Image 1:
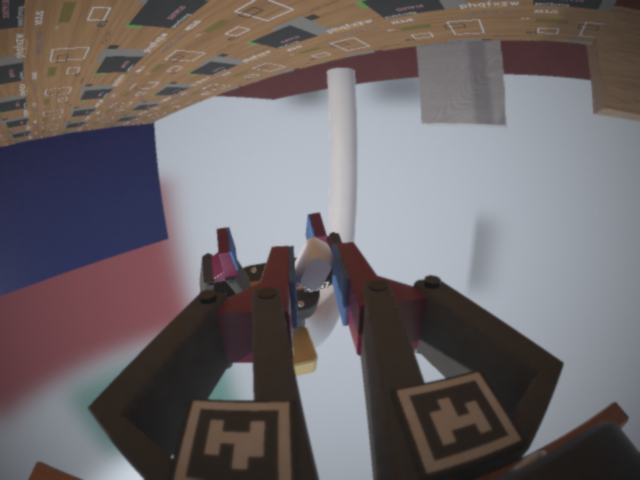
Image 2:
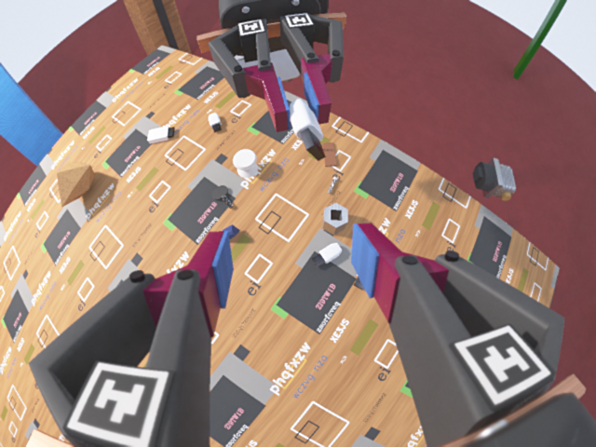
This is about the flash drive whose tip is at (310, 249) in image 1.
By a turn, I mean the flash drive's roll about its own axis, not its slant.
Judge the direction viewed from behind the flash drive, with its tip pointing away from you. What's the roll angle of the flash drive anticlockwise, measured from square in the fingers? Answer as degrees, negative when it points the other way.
-30
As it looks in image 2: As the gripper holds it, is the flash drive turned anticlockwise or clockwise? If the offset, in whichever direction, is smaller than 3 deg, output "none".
anticlockwise
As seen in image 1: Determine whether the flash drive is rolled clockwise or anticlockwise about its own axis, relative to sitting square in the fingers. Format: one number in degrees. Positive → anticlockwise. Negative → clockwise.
-30
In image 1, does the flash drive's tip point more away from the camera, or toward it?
away
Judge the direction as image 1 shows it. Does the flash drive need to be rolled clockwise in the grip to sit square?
no
